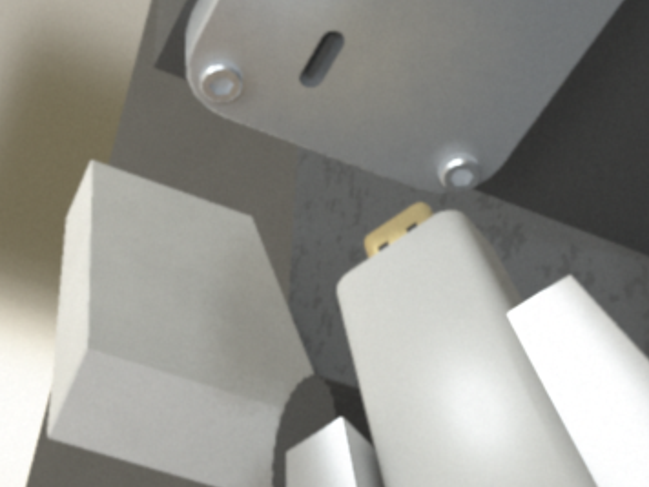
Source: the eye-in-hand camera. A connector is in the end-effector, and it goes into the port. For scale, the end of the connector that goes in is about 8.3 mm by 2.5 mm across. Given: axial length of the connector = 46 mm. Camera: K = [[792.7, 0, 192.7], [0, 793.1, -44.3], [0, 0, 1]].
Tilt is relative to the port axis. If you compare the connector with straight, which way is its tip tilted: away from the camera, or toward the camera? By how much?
Away from the camera, 6 degrees
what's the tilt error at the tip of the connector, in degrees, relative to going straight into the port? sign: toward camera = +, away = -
-6°
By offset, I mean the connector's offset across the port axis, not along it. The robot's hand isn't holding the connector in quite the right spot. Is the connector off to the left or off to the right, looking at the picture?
It's off to the right.
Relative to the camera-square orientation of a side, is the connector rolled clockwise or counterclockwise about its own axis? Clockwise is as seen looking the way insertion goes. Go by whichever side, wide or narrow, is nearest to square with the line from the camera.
counterclockwise
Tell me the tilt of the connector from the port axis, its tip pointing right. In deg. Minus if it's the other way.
-2
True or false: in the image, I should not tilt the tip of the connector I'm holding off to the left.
True
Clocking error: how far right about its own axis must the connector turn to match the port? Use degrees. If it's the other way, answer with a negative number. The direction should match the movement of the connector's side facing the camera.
-26
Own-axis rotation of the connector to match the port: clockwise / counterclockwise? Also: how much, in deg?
counterclockwise, 26 degrees
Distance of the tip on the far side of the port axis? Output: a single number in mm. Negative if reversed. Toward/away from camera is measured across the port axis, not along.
10.3
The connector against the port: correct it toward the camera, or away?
toward the camera
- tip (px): [397, 226]
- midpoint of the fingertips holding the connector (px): [469, 418]
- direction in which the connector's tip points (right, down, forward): [0.00, -0.30, 0.95]
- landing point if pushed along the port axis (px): [360, 118]
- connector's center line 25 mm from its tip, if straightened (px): [471, 447]
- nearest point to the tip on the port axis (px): [351, 159]
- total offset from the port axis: 10.6 mm
